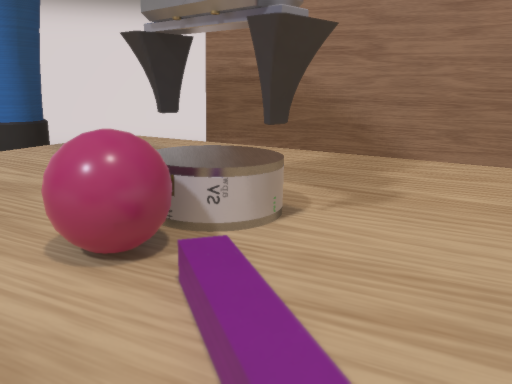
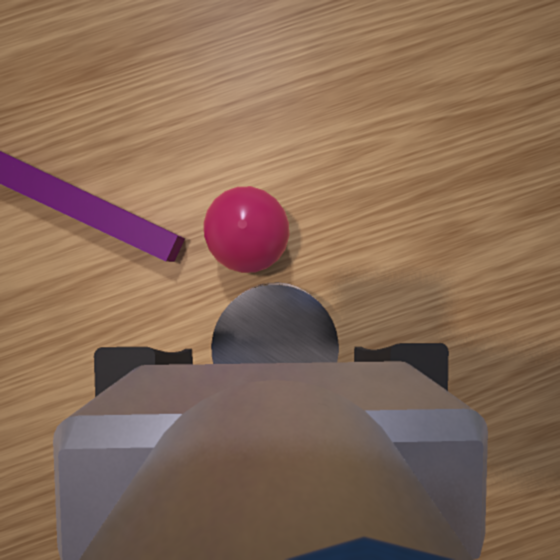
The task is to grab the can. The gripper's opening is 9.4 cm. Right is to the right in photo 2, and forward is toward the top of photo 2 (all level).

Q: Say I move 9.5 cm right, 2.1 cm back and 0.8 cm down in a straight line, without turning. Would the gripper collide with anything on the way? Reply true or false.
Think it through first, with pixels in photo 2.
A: Path of the gripper's tip: [273, 359] to [426, 386]
Height above the table: 5.7 cm to 4.9 cm
Nothing is in the way.
Answer: false
